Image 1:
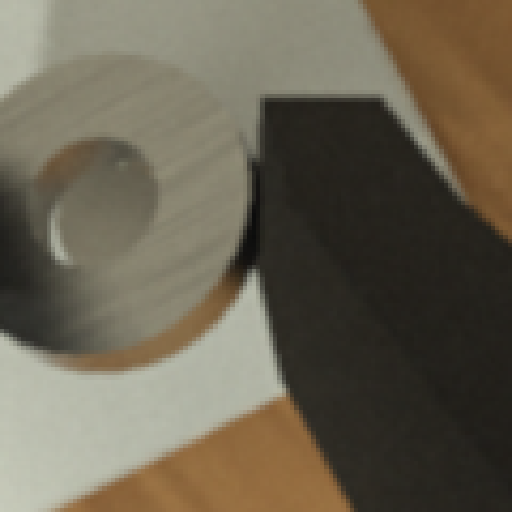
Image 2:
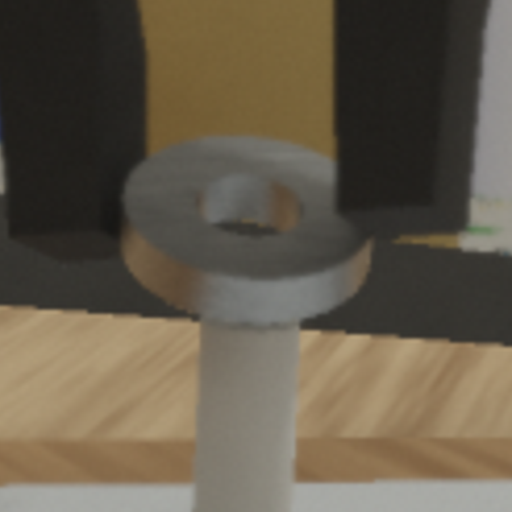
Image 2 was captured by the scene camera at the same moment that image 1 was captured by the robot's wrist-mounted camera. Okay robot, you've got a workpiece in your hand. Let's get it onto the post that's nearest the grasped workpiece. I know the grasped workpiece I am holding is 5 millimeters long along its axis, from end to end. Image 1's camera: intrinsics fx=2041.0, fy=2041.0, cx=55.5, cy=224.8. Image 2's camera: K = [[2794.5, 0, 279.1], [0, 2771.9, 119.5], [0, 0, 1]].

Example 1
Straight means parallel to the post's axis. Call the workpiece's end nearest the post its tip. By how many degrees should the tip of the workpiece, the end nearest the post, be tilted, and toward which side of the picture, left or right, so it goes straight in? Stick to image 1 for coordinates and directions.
11° to the left
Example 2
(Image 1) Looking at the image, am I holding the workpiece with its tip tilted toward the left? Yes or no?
No
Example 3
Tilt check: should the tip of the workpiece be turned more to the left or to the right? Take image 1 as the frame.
left
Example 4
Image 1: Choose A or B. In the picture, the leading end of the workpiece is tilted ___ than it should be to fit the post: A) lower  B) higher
A
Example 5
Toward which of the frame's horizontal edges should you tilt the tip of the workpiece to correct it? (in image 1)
Toward the top edge
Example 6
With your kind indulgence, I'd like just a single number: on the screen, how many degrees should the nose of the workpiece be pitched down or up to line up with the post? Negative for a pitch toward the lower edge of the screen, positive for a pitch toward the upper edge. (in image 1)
+23°
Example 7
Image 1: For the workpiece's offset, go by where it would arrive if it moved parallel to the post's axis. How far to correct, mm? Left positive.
0.7 mm
